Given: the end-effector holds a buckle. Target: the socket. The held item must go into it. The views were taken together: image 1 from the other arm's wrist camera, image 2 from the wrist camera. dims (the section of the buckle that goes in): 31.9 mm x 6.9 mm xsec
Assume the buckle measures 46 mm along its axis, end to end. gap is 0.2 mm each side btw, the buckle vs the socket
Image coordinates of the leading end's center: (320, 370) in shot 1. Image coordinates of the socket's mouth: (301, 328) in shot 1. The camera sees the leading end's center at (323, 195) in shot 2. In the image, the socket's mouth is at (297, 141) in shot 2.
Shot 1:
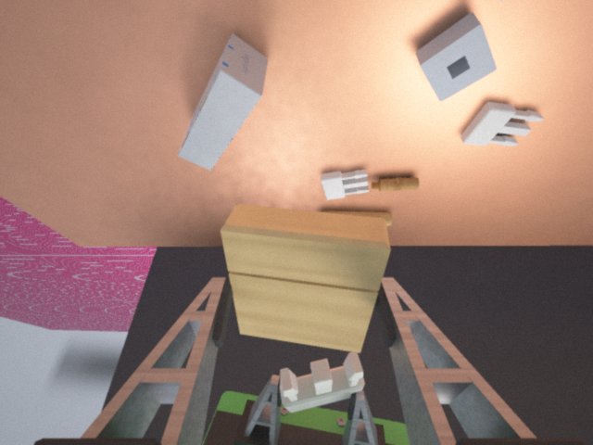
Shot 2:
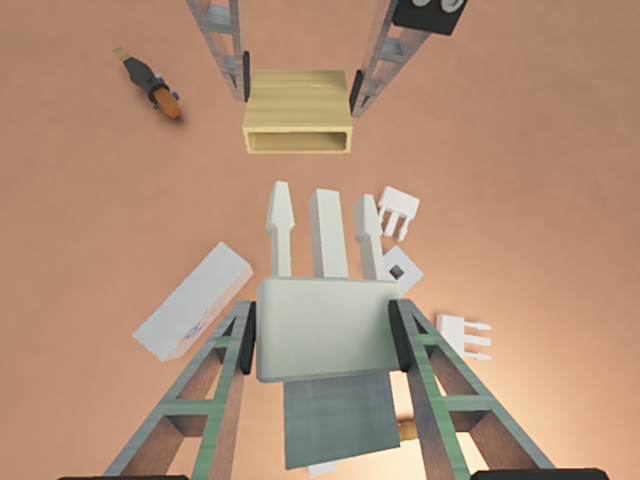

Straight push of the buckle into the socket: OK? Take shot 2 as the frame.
No. Swing the buckle's rear end 4° left and 14° to the near side, pivoting on its leading end. Twist it 20° counterclockwise, as seen from its rear end. Move the buckle 7.7 mm left. Then slide it straight in.

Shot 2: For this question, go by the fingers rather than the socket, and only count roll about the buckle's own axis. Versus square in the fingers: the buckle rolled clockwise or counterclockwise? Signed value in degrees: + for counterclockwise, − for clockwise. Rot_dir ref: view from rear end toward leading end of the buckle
-20
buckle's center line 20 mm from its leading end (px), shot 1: (321, 381)
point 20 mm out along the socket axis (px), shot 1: (299, 360)
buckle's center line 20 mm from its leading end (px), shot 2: (329, 262)
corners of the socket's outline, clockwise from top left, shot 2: (246, 131), (347, 131), (346, 150), (250, 151)
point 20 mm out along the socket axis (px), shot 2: (296, 183)
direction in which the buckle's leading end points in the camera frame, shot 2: [-0.07, -0.92, 0.39]
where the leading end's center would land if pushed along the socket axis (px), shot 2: (321, 142)
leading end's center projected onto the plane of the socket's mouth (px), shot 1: (326, 331)
